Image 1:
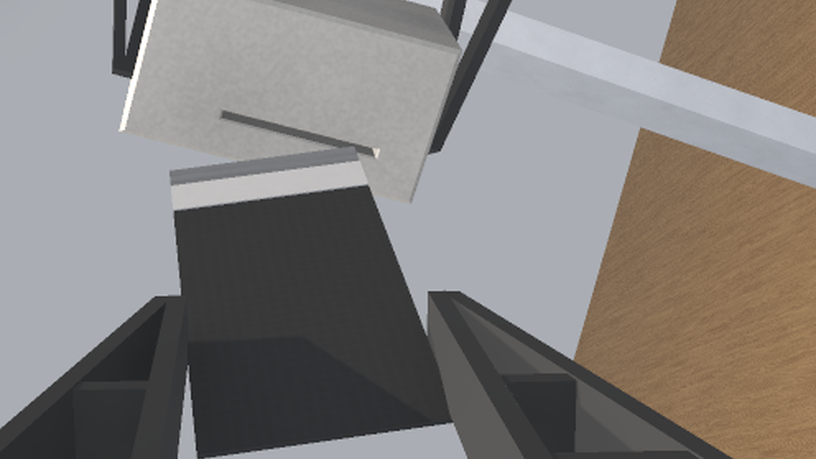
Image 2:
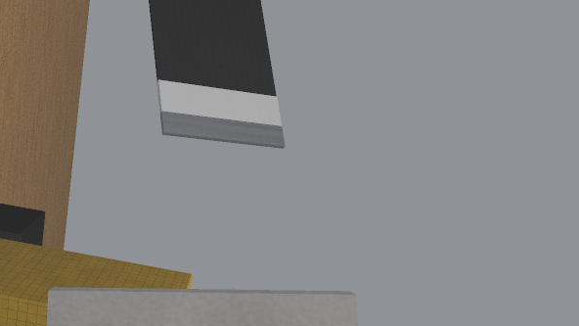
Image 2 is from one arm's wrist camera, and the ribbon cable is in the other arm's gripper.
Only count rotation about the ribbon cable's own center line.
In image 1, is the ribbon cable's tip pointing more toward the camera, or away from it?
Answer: away
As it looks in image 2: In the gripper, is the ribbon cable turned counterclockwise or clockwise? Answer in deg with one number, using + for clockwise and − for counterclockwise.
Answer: 5
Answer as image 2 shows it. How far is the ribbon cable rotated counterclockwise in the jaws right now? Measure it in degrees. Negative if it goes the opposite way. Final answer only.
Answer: -5
